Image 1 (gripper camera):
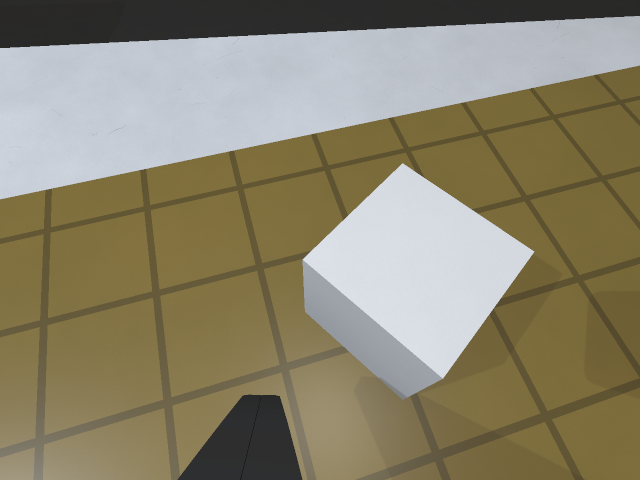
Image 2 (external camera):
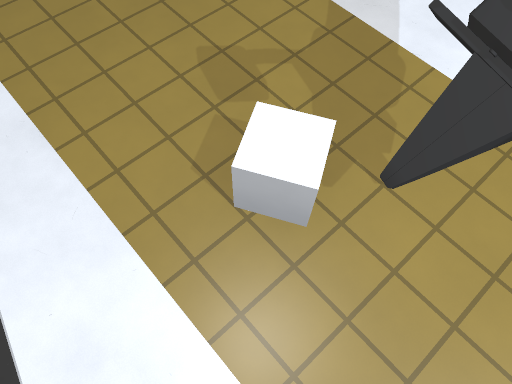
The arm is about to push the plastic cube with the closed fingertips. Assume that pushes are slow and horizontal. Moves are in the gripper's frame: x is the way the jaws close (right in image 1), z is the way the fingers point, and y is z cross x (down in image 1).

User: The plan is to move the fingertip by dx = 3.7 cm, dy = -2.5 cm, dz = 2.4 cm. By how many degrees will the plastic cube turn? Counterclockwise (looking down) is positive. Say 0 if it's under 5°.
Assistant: 0
